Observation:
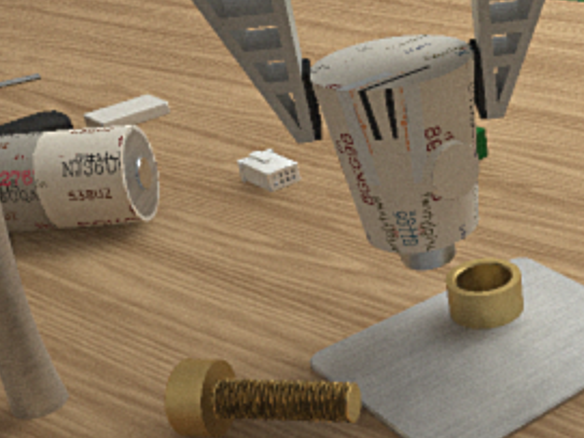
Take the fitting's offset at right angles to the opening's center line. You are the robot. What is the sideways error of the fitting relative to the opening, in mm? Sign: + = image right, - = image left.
-14.1 mm
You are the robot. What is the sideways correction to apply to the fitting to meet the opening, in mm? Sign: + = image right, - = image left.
+14.1 mm
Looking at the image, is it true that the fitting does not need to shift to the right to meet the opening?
No
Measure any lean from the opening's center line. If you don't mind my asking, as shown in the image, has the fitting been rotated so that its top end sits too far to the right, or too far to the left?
Its top end sits 2.1° too far to the left.
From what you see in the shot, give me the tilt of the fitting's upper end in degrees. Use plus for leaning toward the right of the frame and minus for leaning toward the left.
-2.1°
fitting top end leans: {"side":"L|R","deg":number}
{"side":"L","deg":2.1}
